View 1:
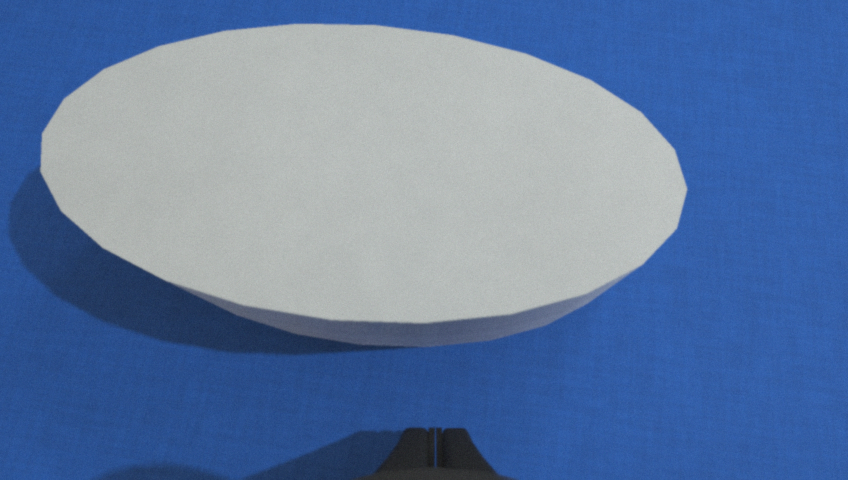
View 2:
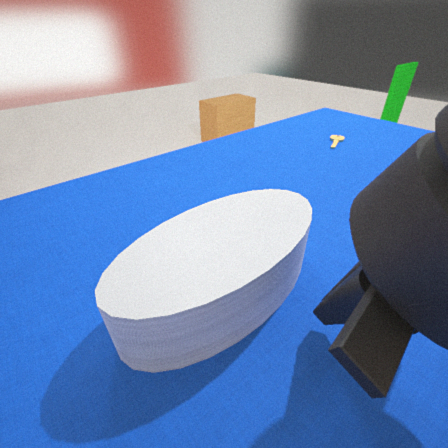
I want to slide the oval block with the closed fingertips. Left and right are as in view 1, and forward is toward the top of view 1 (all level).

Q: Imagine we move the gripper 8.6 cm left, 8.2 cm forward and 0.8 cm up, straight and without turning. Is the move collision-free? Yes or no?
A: No
